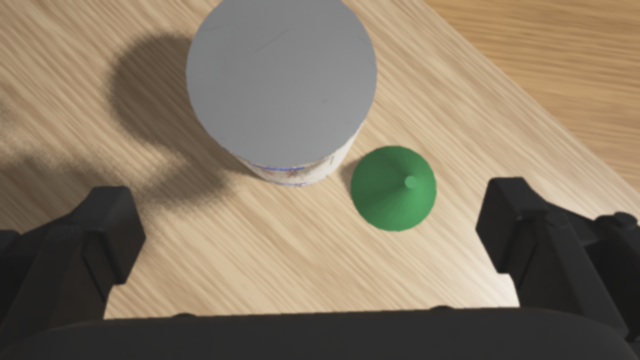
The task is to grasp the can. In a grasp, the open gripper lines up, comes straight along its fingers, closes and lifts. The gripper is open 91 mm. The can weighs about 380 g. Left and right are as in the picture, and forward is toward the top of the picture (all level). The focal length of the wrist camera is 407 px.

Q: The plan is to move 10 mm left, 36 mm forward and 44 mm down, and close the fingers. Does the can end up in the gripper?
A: No
